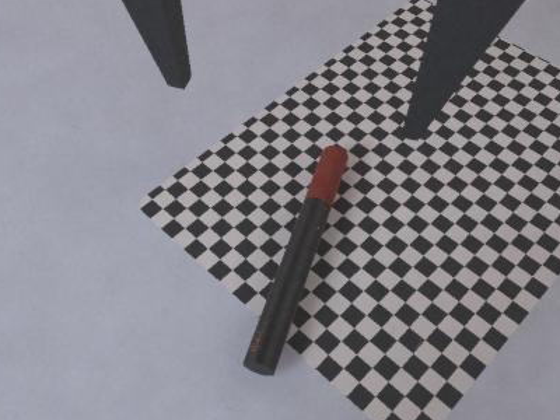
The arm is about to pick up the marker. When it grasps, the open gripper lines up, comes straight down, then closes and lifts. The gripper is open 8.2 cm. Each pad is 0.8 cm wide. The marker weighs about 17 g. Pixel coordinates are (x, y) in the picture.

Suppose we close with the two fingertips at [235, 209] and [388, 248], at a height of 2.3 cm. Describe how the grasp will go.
The fingers miss it, and close on air.
